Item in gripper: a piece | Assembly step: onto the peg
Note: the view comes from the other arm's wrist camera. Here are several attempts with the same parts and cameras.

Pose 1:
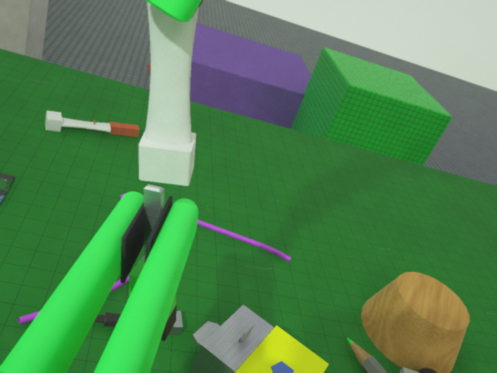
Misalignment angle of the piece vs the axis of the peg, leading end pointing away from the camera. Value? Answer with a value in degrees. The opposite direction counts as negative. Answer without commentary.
+5
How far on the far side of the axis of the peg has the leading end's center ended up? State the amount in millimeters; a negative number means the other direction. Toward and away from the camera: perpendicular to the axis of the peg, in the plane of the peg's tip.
-9.5
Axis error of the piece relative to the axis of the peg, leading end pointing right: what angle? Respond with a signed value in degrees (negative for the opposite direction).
-1
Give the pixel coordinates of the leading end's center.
(167, 173)
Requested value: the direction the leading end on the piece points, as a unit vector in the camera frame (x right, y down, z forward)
[-0.12, 0.82, 0.56]

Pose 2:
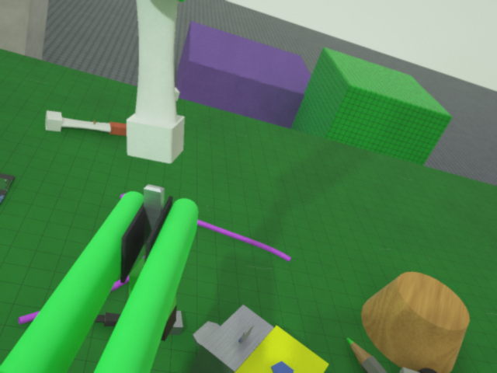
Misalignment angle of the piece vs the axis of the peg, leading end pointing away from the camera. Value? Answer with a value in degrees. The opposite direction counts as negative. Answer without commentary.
0
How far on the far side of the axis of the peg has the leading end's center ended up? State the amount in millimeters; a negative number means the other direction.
+1.2
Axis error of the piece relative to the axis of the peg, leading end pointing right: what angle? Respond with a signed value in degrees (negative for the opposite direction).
0
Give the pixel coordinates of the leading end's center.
(155, 152)
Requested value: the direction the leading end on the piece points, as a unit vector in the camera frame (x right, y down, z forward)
[-0.10, 0.87, 0.48]

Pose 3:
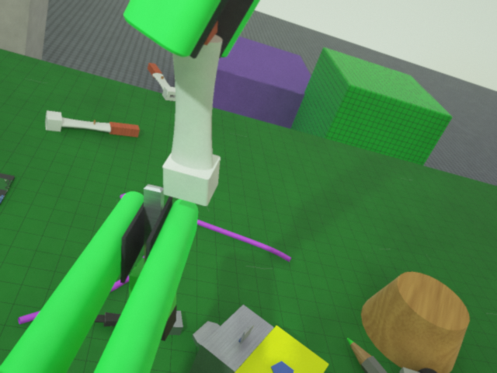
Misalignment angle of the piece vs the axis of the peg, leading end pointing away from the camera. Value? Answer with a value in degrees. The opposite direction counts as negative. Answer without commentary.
+15
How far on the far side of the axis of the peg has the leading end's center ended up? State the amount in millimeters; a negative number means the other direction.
-4.0
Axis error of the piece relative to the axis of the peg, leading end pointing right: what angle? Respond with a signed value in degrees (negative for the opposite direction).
+1
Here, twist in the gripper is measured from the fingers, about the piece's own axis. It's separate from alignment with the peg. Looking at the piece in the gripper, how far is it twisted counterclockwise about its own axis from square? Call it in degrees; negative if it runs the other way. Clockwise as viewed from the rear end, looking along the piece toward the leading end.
+2
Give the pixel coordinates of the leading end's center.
(191, 189)
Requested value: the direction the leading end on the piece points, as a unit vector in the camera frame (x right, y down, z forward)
[-0.10, 0.72, 0.69]

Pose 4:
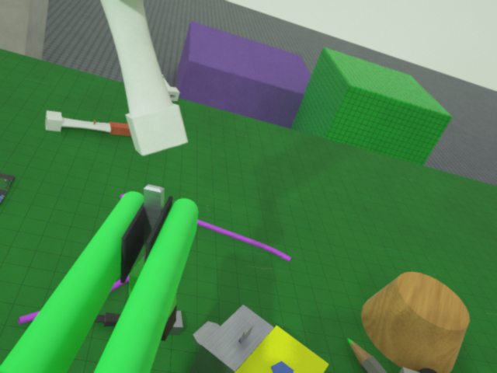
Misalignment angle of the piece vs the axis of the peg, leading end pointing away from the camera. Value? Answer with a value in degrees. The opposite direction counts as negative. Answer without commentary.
-12
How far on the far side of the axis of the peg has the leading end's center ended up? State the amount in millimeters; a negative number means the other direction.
-0.8
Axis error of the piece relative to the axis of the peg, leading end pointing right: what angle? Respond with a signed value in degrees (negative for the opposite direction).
+15
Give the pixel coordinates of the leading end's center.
(161, 146)
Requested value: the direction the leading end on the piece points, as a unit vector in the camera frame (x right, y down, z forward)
[0.20, 0.92, 0.33]

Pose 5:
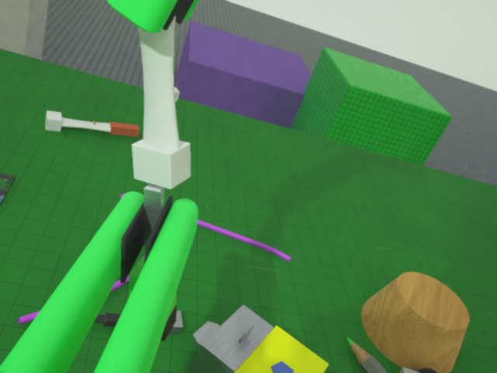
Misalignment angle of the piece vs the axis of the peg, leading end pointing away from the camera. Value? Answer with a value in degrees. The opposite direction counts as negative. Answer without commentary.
-3
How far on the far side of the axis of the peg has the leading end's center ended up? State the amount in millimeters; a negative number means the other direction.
-0.9
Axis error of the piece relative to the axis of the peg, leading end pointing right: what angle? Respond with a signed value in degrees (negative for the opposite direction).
+3
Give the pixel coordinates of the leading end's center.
(162, 177)
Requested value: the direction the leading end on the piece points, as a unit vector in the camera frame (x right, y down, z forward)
[-0.04, 0.90, 0.44]

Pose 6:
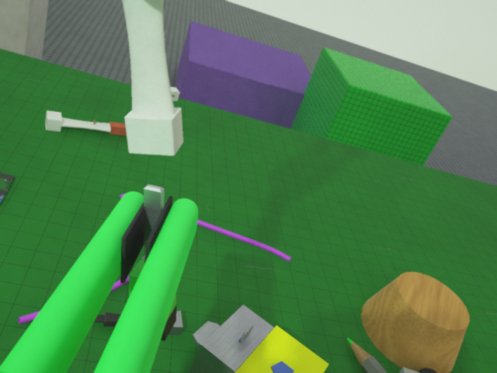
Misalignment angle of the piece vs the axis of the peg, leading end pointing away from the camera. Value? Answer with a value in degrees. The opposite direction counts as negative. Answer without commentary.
-2
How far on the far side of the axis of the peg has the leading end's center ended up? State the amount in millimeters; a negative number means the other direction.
+1.4
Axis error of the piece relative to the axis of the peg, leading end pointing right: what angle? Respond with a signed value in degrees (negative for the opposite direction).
+5
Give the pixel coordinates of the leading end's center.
(156, 147)
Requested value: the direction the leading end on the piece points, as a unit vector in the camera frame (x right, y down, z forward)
[0.00, 0.88, 0.47]

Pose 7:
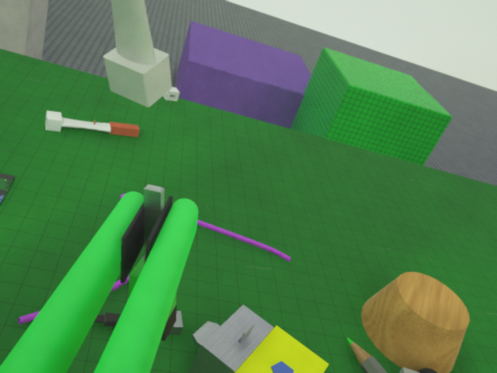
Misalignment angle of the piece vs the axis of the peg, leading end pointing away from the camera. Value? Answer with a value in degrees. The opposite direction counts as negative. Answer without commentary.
+18
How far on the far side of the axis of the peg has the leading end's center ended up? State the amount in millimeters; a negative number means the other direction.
+1.8
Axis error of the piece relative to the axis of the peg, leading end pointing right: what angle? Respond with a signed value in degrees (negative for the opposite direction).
+6
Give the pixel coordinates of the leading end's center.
(141, 89)
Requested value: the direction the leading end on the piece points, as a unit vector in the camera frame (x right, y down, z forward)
[-0.04, 0.67, 0.74]

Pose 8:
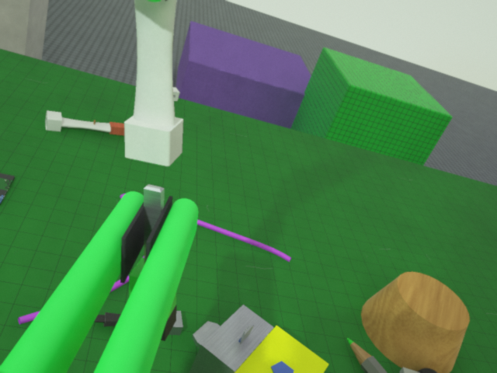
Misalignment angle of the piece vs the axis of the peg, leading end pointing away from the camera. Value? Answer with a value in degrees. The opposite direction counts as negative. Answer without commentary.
0
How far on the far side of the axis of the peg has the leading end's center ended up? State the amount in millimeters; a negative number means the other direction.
0.0
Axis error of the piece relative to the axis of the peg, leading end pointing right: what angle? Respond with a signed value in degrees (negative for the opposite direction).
0
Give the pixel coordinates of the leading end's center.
(154, 155)
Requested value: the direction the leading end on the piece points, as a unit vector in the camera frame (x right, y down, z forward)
[-0.10, 0.87, 0.48]
